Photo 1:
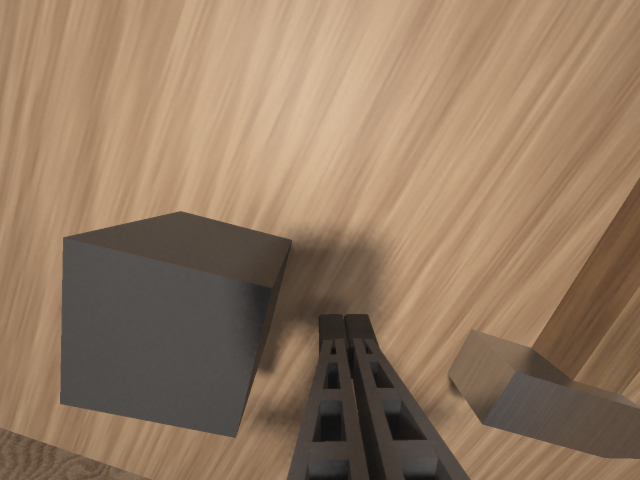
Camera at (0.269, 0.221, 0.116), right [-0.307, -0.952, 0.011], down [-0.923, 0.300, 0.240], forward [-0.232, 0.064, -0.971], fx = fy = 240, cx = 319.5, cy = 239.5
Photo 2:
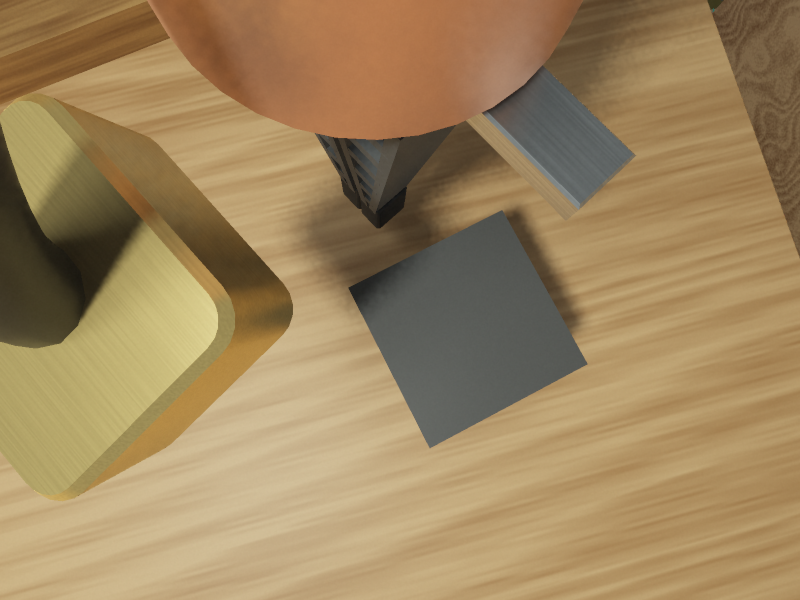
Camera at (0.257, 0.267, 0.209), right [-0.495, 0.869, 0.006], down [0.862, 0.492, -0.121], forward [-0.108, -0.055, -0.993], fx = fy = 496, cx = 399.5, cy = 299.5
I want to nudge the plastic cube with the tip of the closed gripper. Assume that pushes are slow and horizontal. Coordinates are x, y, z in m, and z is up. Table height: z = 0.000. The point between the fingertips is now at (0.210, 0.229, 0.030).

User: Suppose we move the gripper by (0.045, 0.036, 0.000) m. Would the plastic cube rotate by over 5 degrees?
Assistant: Yes.

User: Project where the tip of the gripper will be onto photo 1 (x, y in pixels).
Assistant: (216, 253)

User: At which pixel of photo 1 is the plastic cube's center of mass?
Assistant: (203, 302)

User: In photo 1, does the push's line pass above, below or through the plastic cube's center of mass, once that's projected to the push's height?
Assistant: Above it

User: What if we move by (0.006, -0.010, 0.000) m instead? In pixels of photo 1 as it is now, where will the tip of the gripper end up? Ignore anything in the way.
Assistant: (362, 309)

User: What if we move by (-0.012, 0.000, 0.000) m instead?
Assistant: (351, 352)
